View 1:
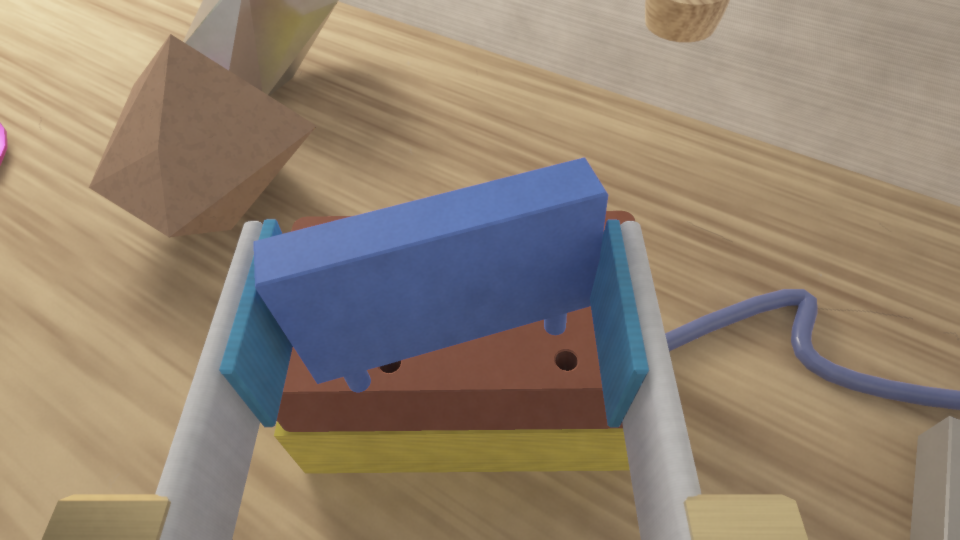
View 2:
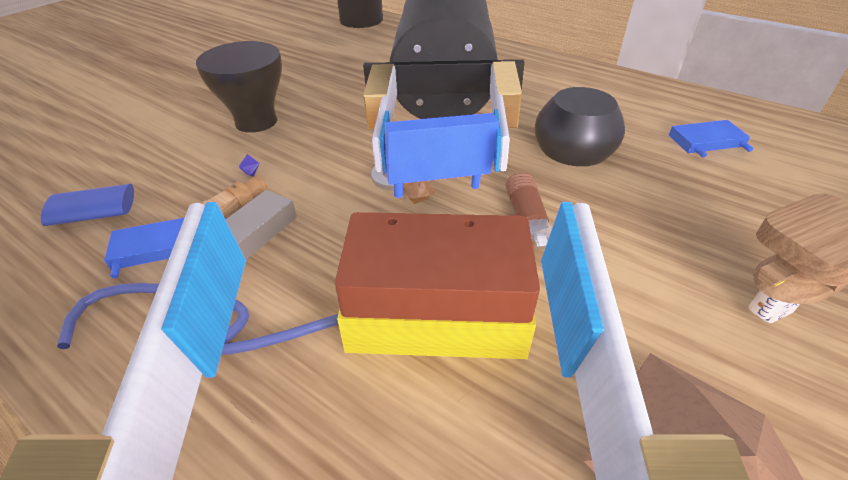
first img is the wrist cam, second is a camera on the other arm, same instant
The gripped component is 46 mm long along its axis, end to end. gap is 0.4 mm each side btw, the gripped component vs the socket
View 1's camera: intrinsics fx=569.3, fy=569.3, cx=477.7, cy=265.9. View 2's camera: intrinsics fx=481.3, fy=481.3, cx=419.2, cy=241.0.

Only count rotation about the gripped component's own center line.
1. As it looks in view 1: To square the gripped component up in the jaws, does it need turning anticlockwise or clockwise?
Clockwise
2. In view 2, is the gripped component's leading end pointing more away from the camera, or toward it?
Away
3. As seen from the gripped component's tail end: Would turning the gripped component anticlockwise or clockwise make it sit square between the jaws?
Clockwise
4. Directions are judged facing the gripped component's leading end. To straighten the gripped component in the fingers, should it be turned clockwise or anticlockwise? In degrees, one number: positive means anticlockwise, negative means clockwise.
15.8
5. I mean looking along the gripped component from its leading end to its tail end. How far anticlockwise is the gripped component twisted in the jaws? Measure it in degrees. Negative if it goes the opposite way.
-15.8
